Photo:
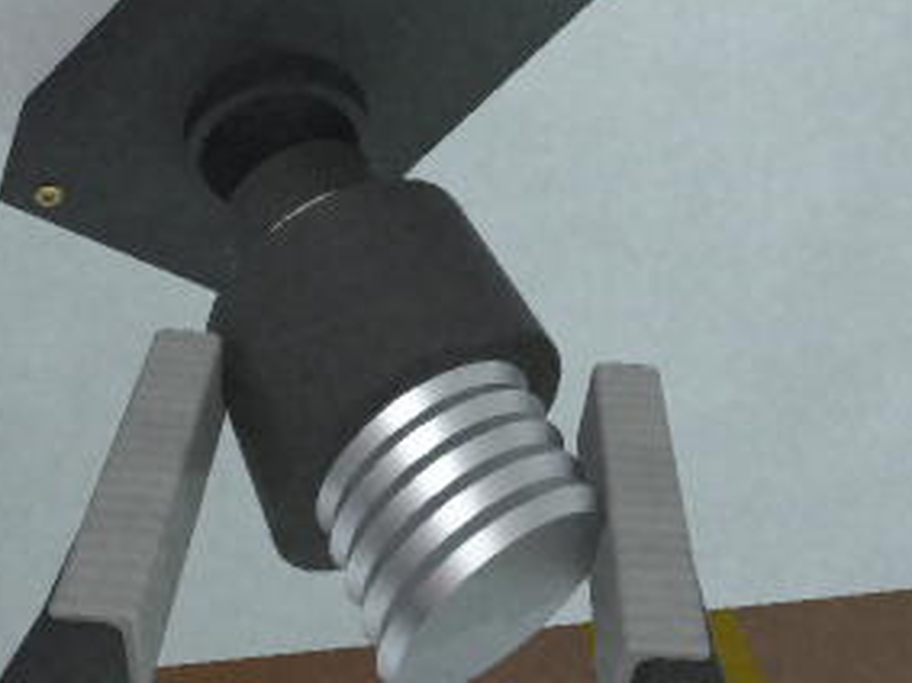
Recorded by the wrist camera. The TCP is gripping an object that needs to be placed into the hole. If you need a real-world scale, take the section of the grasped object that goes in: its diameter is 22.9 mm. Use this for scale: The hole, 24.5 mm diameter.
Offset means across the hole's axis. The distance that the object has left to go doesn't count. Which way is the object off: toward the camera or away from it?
Toward the camera, 3.5 mm.
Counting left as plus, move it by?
2.0 mm
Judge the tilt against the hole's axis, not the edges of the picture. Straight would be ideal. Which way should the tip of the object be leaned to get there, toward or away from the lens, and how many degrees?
Away from the lens, 2°
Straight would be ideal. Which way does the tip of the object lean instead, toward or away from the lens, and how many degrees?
Toward the lens, 2°
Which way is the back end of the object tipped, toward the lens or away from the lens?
Away from the lens
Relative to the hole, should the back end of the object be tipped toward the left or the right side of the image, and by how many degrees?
Toward the left side, 16 degrees
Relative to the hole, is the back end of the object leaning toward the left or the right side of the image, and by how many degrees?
Toward the right side, 16 degrees
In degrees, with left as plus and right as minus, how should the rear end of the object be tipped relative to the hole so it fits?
+16°
